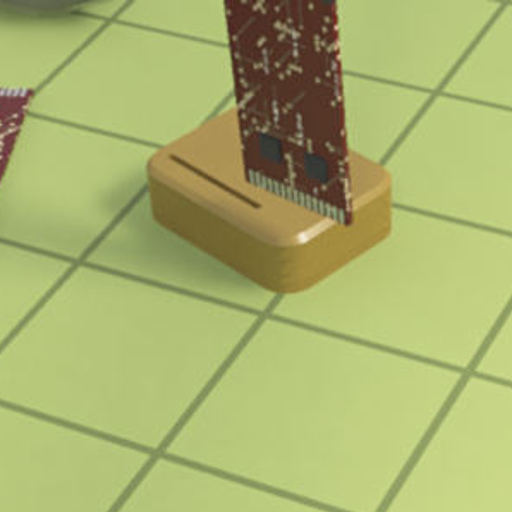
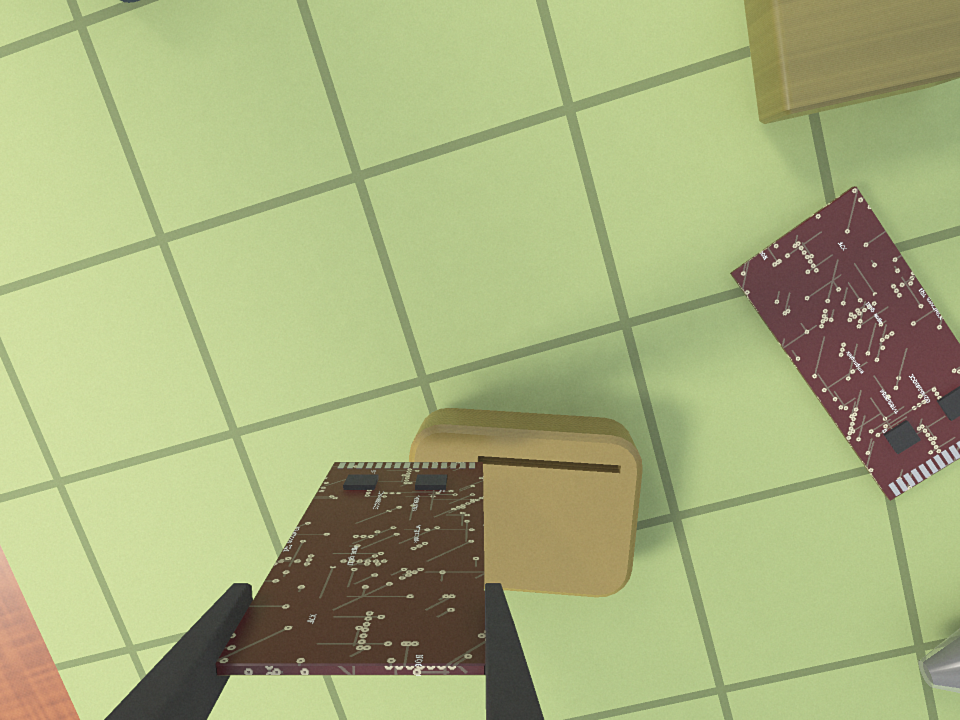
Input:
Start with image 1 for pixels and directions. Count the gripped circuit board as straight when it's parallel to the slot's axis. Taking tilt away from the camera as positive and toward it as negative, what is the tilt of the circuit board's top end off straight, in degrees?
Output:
+2.7°
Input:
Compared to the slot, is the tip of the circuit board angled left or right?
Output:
Right.
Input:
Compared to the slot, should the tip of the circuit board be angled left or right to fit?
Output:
Left.
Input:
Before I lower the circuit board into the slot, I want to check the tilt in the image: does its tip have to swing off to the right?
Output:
No
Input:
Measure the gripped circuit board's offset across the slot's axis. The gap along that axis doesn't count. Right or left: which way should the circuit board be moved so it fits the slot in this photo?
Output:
left
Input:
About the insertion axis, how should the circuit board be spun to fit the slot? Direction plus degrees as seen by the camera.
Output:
CW 2.7°
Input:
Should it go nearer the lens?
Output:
No
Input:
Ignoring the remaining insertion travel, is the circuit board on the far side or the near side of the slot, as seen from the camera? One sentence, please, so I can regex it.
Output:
It is on the near side.
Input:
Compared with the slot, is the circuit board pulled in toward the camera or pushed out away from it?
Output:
Pulled in
